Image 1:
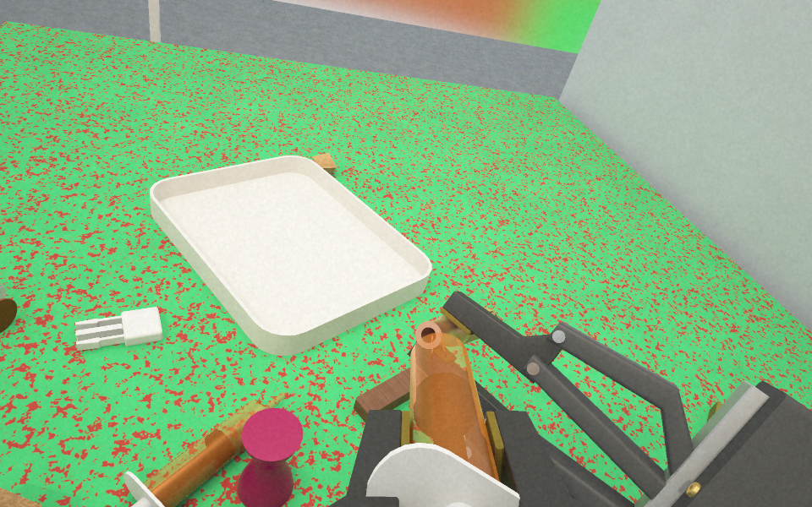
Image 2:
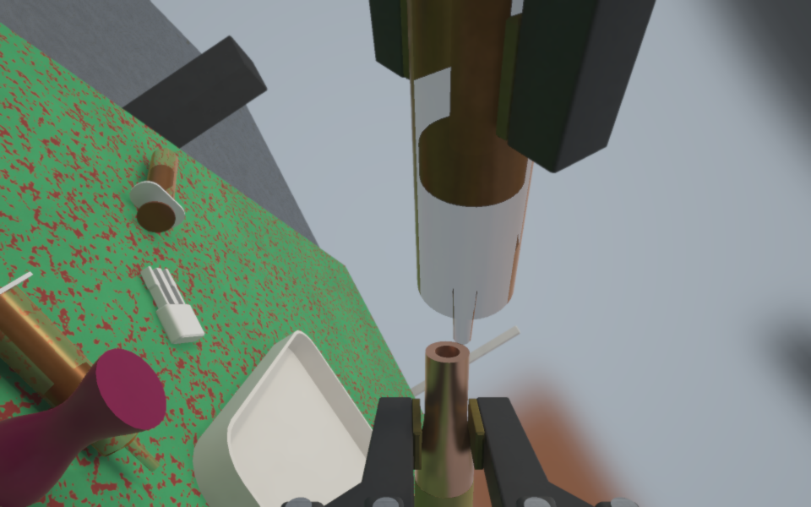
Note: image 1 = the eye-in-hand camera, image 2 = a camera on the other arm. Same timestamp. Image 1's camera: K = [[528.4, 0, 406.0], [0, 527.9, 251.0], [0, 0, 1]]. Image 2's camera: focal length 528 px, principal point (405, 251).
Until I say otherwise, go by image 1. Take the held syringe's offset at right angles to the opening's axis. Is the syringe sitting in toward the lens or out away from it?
in

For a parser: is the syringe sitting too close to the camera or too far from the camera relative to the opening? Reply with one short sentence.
It is too close to the camera.

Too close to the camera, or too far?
Too close.

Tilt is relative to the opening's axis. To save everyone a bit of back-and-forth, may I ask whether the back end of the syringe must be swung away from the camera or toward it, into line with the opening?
Away

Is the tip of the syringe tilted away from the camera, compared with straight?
Yes

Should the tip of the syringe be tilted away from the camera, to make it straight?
No

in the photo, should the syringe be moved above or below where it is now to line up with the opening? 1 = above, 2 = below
1

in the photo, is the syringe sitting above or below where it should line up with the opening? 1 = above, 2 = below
2

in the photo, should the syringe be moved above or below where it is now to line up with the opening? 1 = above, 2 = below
1

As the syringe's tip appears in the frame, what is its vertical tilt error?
Tip tilted up

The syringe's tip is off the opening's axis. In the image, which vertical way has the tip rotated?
Up

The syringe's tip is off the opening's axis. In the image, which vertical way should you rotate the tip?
Down
